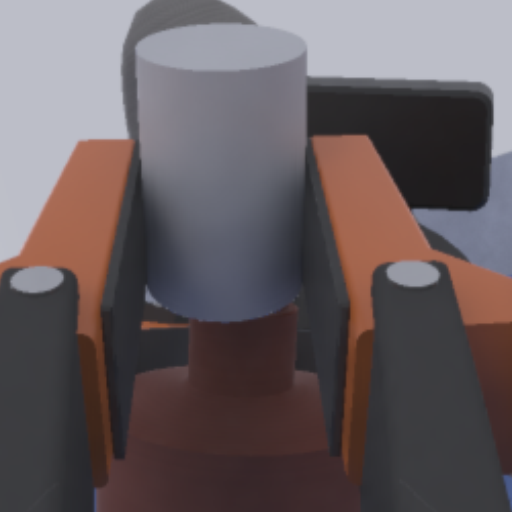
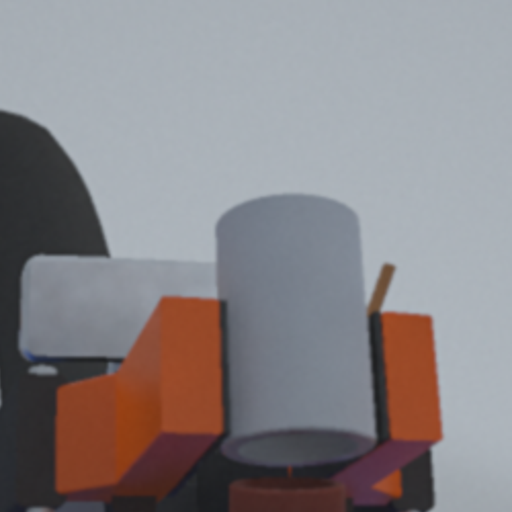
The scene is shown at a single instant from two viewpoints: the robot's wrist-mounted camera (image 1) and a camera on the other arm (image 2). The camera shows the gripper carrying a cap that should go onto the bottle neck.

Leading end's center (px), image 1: (224, 282)
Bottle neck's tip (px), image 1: (244, 304)
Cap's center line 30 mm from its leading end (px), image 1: (221, 54)
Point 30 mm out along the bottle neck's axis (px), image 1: (252, 76)
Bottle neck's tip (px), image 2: (287, 483)
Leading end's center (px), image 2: (298, 449)
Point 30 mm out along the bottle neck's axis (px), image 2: (287, 237)
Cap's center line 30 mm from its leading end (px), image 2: (288, 235)
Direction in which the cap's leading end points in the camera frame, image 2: [0.04, 0.98, -0.19]
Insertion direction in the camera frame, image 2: [0.00, 0.99, 0.14]
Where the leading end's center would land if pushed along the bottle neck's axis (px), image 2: (298, 478)
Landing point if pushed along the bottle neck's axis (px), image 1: (223, 311)
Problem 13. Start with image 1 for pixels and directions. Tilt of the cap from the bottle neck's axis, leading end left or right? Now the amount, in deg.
Right, 2°
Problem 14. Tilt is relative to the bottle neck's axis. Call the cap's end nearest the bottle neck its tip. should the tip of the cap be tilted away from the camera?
no
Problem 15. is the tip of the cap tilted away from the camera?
yes
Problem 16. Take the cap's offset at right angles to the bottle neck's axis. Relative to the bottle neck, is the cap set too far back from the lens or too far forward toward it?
Too far forward toward the lens, 4.2 mm.
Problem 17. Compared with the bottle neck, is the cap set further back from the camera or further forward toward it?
Further forward
